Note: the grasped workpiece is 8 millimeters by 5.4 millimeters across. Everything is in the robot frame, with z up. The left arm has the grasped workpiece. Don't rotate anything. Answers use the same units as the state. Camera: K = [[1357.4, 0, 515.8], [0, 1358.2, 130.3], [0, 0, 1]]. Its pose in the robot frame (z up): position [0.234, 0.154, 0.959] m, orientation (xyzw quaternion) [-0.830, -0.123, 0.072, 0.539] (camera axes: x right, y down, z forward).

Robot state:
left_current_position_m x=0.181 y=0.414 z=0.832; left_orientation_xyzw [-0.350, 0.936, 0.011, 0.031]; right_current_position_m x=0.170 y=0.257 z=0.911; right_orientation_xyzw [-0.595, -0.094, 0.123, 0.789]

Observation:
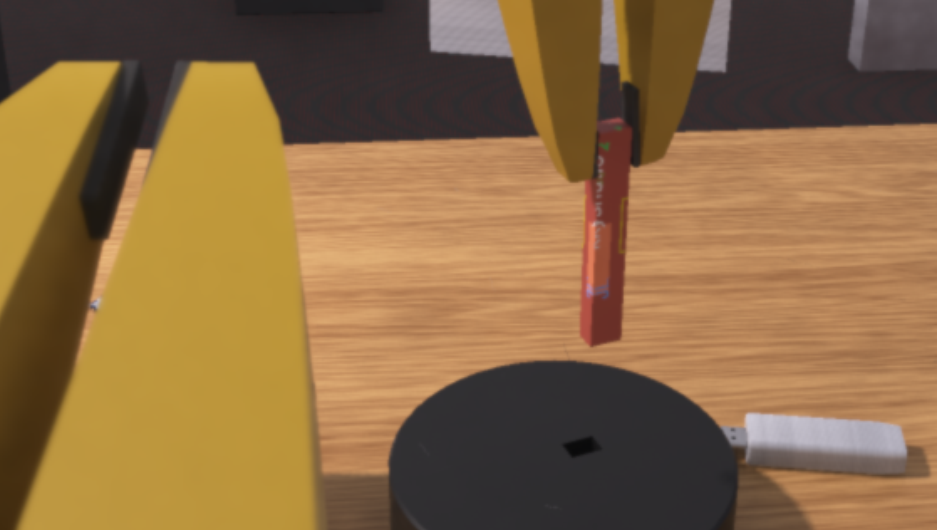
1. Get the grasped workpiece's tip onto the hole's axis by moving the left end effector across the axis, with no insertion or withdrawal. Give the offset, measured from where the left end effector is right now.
x=-0.005 y=0.008 z=0.000

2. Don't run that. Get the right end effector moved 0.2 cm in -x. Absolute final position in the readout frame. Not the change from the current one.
x=0.168 y=0.257 z=0.911
